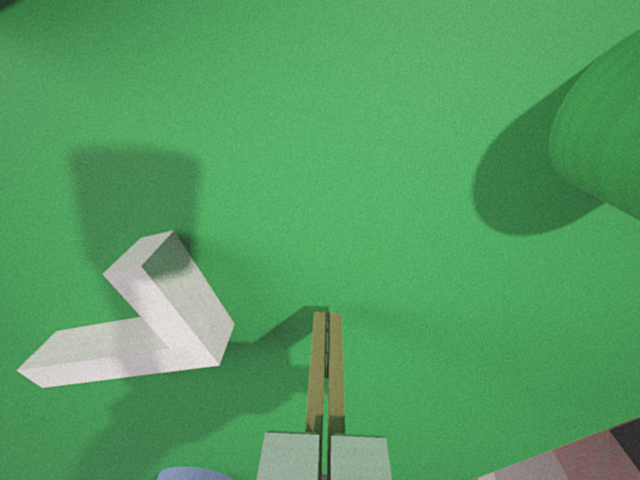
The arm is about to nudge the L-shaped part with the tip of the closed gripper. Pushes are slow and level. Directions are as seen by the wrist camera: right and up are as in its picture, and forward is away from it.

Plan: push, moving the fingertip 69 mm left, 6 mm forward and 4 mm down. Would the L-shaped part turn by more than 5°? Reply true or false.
false

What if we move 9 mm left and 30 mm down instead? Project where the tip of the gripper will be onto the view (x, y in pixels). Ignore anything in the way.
(307, 383)

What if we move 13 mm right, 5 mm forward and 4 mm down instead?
(353, 325)

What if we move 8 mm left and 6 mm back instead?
(309, 323)
